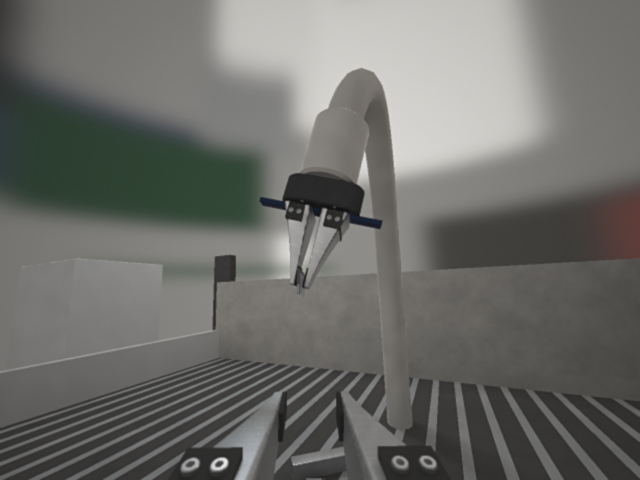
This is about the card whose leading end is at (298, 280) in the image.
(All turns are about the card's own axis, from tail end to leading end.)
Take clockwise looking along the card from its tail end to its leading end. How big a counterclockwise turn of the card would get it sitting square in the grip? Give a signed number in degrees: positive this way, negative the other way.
15.5

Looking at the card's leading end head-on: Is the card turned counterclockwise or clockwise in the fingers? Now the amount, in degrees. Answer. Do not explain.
15.5° counterclockwise

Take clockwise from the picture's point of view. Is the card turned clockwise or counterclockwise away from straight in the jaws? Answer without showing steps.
Counterclockwise

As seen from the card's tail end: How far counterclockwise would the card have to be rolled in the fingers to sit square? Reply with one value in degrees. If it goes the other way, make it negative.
15.5
